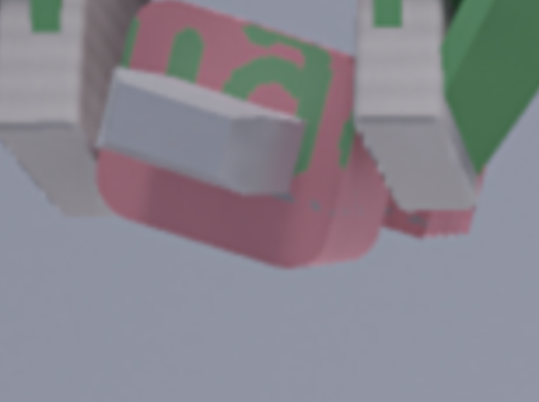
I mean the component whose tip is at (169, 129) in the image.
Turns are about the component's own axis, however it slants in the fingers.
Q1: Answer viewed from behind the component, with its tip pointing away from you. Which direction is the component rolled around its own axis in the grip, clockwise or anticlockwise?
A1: Anticlockwise

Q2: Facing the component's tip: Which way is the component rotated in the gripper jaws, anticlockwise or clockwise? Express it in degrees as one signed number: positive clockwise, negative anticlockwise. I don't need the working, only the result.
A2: 19

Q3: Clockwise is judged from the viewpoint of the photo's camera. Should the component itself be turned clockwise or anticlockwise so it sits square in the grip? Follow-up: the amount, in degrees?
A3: 19 degrees anticlockwise
